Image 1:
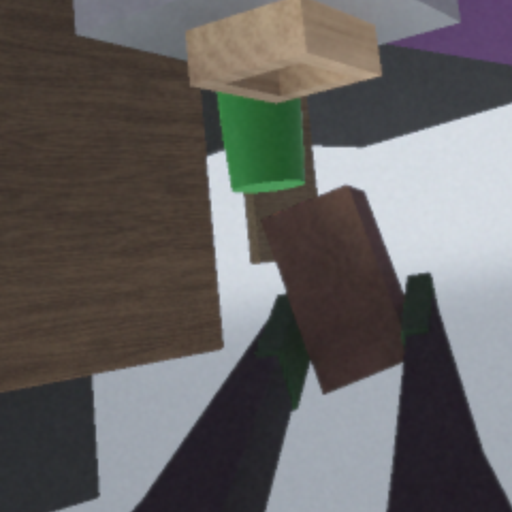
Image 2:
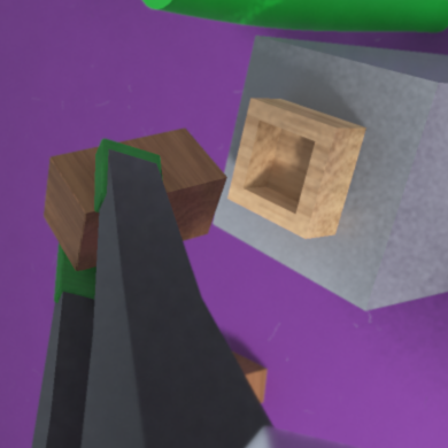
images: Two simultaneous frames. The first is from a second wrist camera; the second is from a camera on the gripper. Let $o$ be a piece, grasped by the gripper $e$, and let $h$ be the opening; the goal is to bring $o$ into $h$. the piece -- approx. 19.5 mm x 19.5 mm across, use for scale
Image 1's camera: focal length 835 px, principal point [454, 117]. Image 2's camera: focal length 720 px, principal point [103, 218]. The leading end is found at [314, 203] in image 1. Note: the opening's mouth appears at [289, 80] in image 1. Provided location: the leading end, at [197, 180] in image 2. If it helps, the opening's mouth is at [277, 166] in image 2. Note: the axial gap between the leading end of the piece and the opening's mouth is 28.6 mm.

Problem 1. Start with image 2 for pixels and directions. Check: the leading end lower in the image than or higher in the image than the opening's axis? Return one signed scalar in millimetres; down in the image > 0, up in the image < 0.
2.8
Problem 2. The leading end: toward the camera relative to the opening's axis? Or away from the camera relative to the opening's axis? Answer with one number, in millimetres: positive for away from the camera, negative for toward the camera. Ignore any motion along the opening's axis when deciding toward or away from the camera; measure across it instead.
1.0
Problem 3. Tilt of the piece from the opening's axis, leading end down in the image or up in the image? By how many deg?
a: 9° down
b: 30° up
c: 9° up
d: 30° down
c
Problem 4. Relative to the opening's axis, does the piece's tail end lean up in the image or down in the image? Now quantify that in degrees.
down, 9°
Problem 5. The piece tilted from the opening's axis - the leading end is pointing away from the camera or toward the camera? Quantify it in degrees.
toward, 10°
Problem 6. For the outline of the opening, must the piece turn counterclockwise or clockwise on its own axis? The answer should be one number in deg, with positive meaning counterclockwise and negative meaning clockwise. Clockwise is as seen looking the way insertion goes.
20
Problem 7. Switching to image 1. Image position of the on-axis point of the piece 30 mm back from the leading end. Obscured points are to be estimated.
[363, 335]
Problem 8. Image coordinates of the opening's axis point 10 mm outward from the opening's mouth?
[294, 123]
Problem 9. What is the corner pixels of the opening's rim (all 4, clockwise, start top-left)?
[224, 84], [300, 62], [352, 77], [280, 96]
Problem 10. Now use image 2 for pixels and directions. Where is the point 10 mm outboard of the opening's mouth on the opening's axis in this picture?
[251, 167]
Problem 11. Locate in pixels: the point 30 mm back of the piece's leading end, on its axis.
[92, 207]
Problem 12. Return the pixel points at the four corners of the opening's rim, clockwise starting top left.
[259, 120], [315, 141], [295, 214], [243, 188]
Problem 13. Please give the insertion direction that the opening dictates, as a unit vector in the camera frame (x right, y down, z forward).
[0.82, -0.07, 0.57]
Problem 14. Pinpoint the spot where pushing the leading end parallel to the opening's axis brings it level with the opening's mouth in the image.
[274, 176]
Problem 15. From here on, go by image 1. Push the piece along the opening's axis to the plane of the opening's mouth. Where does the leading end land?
[300, 77]
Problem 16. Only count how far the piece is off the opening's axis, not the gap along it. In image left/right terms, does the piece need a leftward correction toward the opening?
Yes
